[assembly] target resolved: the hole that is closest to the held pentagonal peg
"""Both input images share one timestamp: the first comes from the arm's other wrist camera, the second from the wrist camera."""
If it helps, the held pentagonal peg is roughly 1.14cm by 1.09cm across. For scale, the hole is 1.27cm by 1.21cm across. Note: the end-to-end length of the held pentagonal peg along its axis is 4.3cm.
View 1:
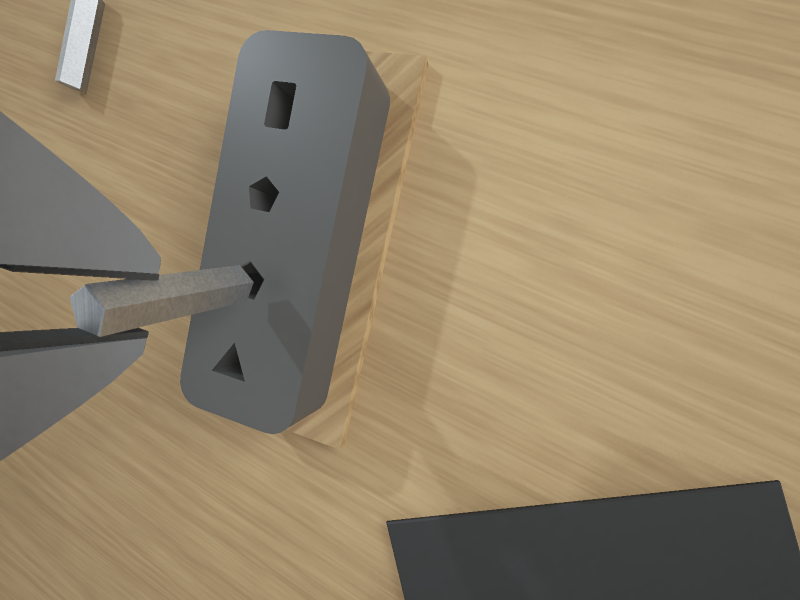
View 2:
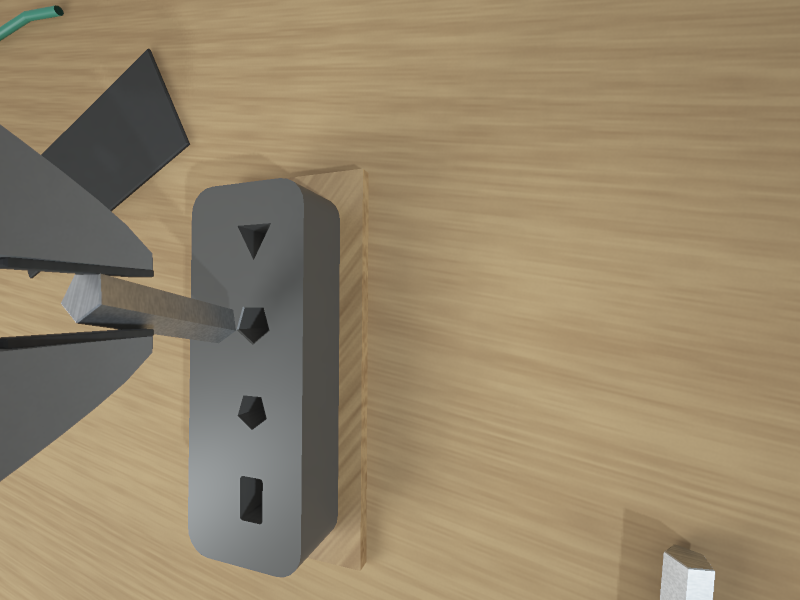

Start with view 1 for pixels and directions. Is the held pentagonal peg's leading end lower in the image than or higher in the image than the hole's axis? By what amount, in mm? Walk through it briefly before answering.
Tip at [239, 283], hole at [246, 281]
Gap along the axis ≈ 8.8 mm
Pushed straight in, it lands at [257, 284]
Its miss has a component of 2.3 px down in the image
Scale that way ≈ 2.96 px/mm
Offset = 2.3 / 2.96 = 0.8 mm
Answer: Lower, 0.8 mm
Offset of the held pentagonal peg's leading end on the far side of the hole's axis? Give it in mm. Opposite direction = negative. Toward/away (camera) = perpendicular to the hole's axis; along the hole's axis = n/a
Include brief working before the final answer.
View 1: tip at [239, 283], hole at [246, 281]
View 2: tip at [222, 324], hole at [252, 323]
Let g be the gap along the axis, d the offset away from view 1's camera, and s the offset downward in view 1
s ≈ 0.8 mm
In view 1 it looks 1.9 mm out along the axis: 0.61 g + 0.79 d = 1.9
In view 2 it looks 9.1 mm out along the axis: 0.65 g - 0.75 d + 0.1 s = 9.1
Solving: g = 8.8 mm, d = -4.4 mm
Answer: -4.4
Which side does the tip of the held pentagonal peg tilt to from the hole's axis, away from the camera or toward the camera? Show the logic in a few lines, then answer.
Tip at [239, 283]
30 mm back along its center line: [144, 300]
If it were straight, that would be at [153, 280]
The difference has a component of 10.7 px away from the camera
At about 3.31 px/mm, that's 10.7 / 3.31 = 3.2 mm
Its back end leans asin(3.2 / 30) = 6° that way, so its tip points toward the camera
Answer: Toward
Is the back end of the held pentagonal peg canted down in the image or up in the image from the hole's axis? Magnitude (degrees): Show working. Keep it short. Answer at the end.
Tip at [239, 283]
30 mm back along its center line: [144, 300]
If it were straight, that would be at [153, 280]
The difference has a component of 21.0 px down in the image
At about 4.16 px/mm, that's 21.0 / 4.16 = 5.0 mm
Its back end leans asin(5.0 / 30) = 10° that way, so its tip points up in the image
Answer: Down, 10 degrees
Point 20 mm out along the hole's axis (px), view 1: [200, 279]
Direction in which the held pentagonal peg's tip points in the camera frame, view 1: [0.36, -0.18, 0.91]
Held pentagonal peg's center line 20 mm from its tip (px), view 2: [169, 313]
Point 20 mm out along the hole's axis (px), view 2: [204, 326]
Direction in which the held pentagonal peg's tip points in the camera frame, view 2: [0.24, 0.20, 0.95]
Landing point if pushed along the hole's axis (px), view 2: [242, 323]
